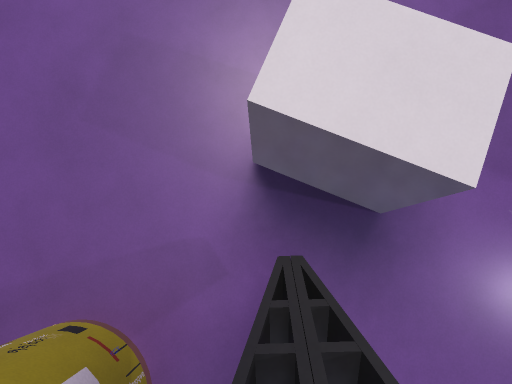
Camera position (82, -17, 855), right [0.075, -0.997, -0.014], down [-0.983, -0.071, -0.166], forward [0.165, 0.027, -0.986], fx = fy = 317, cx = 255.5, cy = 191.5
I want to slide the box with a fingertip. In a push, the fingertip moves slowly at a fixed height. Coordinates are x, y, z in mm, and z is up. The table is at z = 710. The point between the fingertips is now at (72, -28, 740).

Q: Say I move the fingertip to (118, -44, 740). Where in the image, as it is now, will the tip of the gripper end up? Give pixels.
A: (337, 151)

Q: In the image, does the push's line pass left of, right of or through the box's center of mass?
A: Through it

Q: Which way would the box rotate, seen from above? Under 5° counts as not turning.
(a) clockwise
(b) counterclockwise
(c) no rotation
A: c
